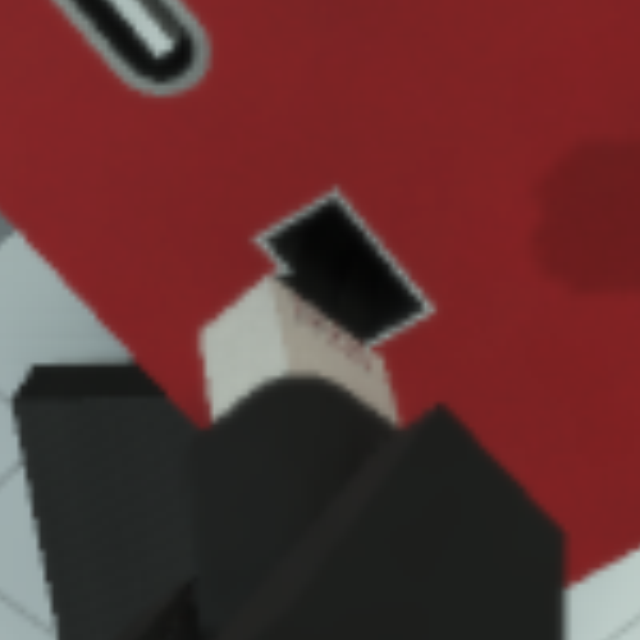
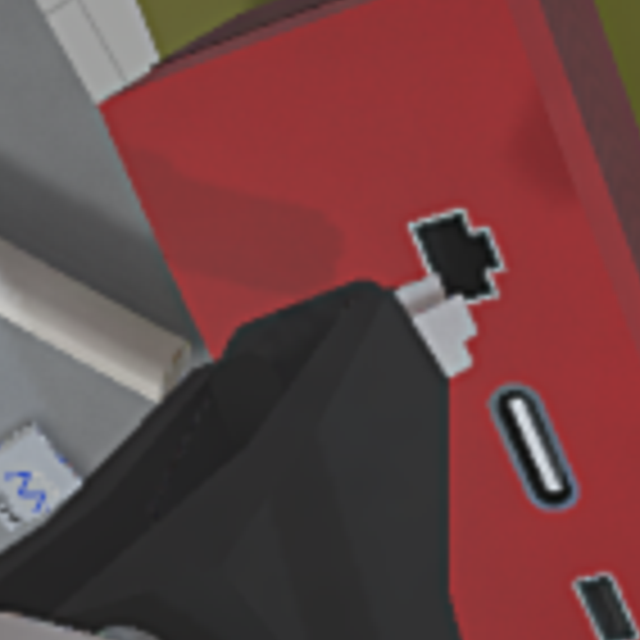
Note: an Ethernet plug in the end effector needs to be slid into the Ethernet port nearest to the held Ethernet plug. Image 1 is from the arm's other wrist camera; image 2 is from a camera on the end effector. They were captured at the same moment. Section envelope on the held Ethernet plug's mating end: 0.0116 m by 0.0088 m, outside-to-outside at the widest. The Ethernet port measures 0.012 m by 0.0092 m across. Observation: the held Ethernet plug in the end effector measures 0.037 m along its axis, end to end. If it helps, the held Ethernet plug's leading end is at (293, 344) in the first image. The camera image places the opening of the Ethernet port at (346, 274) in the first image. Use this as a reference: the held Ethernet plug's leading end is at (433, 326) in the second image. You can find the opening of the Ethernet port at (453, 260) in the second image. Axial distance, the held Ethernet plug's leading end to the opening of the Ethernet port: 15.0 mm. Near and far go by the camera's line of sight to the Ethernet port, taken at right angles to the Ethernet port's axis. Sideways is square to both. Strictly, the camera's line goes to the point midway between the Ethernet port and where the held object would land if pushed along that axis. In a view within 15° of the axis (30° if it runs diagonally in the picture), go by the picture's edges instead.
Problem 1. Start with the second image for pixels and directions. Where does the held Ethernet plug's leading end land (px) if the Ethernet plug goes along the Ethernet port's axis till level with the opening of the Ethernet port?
(459, 275)

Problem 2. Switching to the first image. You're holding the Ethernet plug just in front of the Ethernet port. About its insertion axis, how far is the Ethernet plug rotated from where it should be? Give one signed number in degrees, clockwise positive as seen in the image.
-6°

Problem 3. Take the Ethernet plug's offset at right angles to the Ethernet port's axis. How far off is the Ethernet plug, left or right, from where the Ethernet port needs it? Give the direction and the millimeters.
1.8 mm left

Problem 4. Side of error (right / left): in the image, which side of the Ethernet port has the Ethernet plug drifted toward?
Left

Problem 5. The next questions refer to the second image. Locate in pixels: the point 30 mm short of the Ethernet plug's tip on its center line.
(295, 396)

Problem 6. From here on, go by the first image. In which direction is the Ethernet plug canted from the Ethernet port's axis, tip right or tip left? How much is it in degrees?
Left, 18°

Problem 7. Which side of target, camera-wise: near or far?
Near.

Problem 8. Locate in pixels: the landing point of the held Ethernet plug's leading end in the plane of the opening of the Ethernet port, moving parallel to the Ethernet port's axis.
(329, 252)

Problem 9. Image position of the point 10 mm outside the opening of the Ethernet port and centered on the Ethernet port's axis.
(323, 334)

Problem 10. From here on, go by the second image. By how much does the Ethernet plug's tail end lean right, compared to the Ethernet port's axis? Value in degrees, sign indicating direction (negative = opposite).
-18

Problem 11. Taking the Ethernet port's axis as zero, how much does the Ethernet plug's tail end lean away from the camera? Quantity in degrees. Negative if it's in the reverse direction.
-3

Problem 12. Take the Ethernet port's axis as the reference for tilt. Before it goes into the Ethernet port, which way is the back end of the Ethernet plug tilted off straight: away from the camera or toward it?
The back end is tilted 3° toward the camera.
